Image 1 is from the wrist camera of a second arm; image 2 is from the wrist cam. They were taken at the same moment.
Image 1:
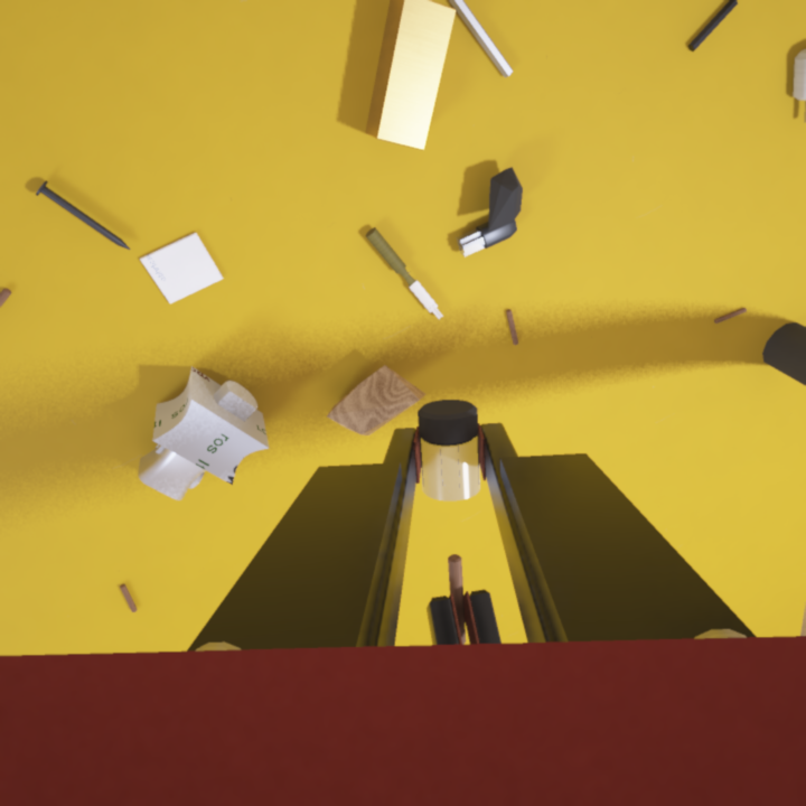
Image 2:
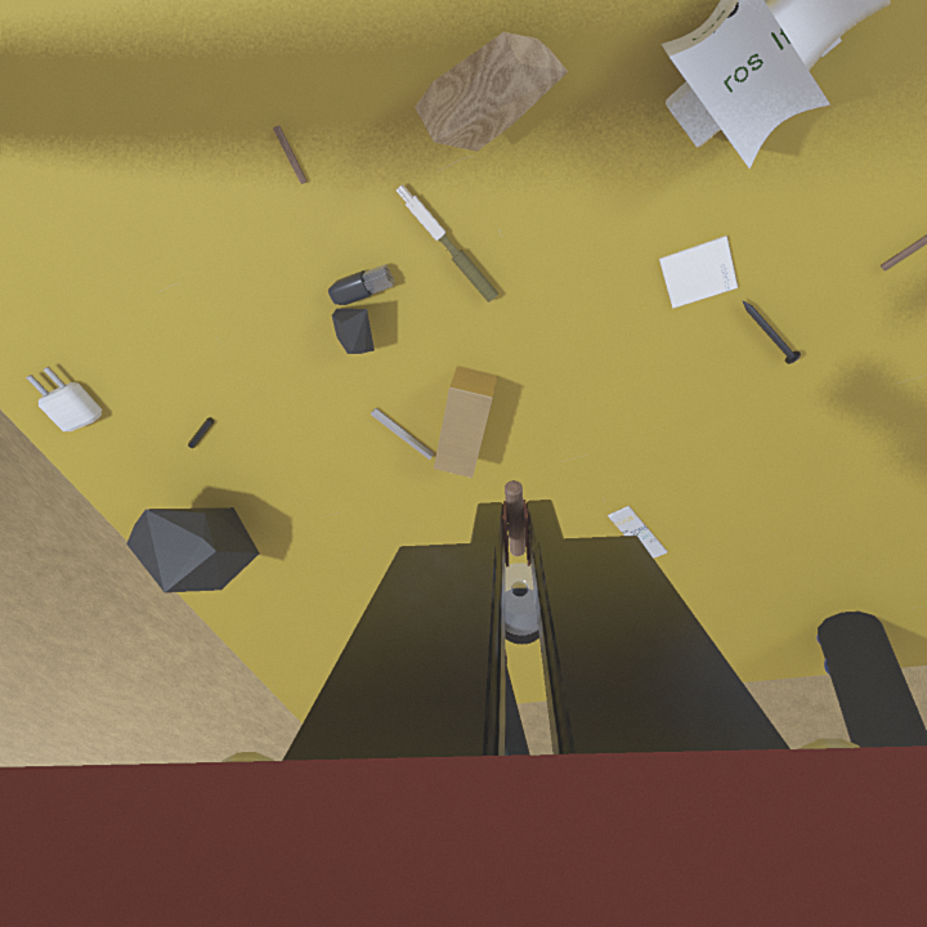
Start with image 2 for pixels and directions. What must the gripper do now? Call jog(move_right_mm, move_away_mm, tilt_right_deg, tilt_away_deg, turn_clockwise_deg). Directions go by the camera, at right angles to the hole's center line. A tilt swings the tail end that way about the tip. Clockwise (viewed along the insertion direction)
jog(0.0, -0.1, 0, 0, 0)
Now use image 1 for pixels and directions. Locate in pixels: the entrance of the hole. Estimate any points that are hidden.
[451, 488]
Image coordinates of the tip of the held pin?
[454, 557]
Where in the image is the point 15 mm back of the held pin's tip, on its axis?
[457, 600]
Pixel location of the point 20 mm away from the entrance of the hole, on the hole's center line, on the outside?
[454, 550]
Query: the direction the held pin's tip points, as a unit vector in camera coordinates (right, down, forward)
[-0.08, -0.96, -0.28]
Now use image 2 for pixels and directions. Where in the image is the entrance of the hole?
[519, 588]
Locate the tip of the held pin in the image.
[517, 550]
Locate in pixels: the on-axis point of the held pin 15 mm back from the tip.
[515, 520]
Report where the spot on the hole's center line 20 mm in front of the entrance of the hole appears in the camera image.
[518, 554]
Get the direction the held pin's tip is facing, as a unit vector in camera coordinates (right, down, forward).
[0.10, 0.59, 0.80]
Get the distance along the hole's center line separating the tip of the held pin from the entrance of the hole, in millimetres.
22.1
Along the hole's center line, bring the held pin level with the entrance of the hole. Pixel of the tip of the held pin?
[519, 587]
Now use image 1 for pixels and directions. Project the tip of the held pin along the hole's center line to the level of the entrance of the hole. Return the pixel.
[451, 487]
